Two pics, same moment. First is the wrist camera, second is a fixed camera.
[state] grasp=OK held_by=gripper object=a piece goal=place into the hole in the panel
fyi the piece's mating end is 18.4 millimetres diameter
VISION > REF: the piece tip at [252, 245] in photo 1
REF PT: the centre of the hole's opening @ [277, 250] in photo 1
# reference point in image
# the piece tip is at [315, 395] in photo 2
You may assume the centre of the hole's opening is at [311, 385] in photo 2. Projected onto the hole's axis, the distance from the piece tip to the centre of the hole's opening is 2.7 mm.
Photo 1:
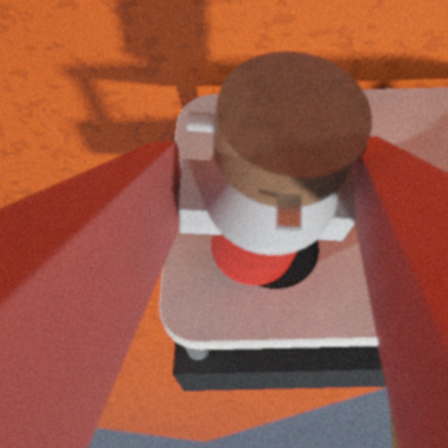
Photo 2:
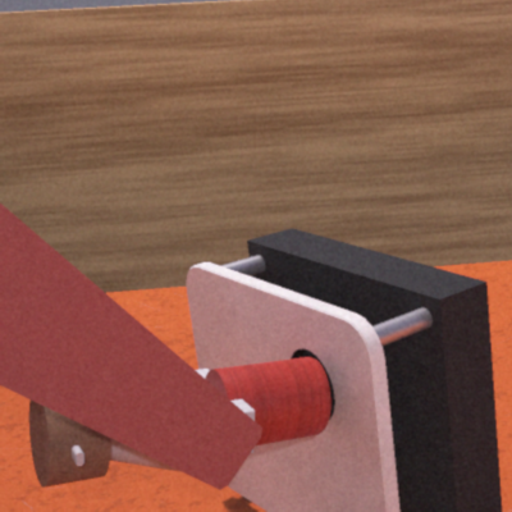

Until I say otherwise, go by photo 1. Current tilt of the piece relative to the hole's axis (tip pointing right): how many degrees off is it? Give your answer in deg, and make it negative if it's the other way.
-9

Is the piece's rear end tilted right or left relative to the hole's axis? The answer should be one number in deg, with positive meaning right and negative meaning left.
9

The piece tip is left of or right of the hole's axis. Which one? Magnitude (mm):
Left, 5.3 mm

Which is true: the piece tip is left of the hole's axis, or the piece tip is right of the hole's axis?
Left

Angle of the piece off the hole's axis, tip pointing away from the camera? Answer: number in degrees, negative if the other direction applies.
11

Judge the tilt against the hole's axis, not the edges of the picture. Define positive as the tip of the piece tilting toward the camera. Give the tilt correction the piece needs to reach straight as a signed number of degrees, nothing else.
11
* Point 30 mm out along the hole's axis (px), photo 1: [268, 176]
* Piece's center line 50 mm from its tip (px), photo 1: [285, 142]
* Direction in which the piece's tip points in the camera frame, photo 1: [-0.16, 0.35, 0.92]
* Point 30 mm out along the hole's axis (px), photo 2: [196, 432]
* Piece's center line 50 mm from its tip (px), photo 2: [87, 430]
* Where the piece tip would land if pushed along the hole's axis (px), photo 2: [324, 391]
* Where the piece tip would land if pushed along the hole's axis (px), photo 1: [253, 251]

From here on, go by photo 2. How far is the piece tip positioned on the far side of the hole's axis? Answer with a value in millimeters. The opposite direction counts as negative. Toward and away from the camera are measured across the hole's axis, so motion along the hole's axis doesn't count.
-4.7

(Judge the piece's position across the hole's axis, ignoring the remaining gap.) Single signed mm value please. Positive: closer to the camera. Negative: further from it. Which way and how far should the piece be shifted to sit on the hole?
-4.7
